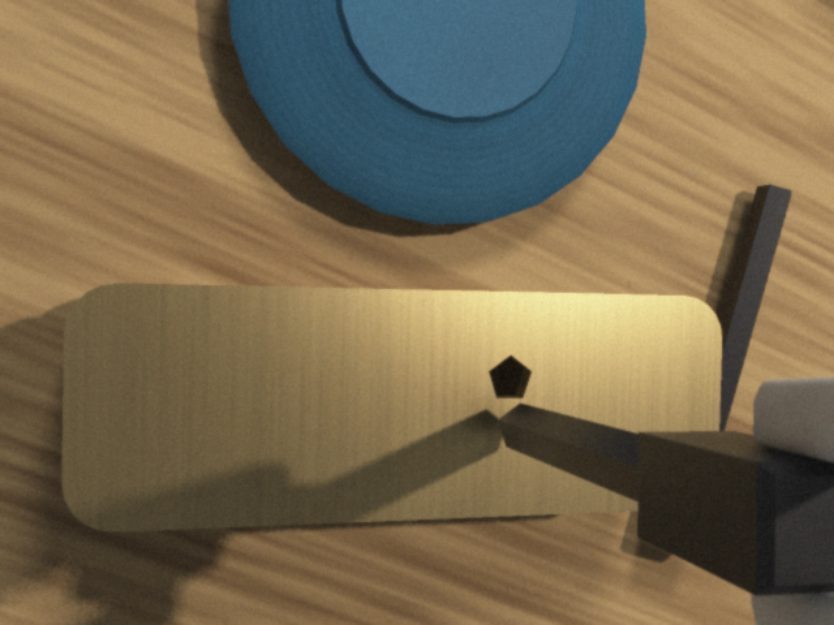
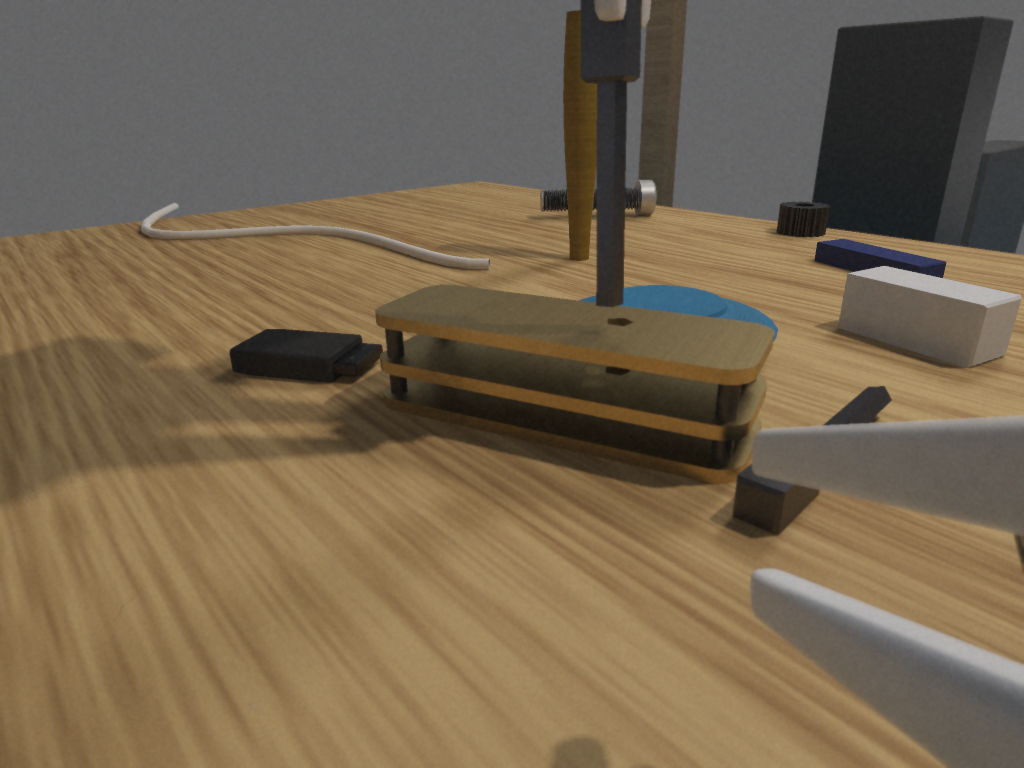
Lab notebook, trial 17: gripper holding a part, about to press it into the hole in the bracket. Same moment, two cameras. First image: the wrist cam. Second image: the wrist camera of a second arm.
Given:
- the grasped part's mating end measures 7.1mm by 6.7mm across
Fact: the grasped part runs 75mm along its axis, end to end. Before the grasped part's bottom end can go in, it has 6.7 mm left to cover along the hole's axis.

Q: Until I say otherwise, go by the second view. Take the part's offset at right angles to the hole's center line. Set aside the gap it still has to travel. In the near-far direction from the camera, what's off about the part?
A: It's too near the camera.

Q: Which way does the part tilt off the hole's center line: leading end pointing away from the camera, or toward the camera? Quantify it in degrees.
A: 3° toward

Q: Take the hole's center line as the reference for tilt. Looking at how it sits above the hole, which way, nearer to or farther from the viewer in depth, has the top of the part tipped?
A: Away from the viewer

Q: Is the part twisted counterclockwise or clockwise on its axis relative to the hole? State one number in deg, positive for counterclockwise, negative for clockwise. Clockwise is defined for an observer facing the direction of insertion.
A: 0

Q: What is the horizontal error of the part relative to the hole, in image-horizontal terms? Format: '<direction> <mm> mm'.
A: left 3 mm
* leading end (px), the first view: (519, 427)
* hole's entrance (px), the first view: (510, 378)
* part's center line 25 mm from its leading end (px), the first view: (581, 447)
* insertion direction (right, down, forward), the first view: [-0.26, -0.03, 0.97]
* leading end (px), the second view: (608, 303)
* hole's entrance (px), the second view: (619, 321)
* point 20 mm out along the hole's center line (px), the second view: (622, 246)
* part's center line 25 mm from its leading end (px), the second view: (609, 202)
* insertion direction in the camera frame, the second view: [0.02, 0.92, 0.40]
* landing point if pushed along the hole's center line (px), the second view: (607, 328)
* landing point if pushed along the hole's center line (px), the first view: (504, 421)
